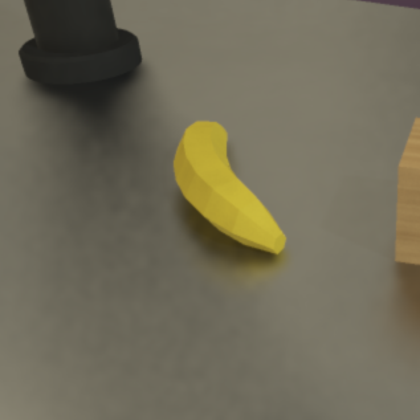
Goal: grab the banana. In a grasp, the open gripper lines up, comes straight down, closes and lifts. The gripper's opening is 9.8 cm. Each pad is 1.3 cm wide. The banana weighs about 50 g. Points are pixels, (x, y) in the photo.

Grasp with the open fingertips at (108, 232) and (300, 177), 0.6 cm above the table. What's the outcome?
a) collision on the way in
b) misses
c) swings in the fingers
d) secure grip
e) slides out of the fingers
d
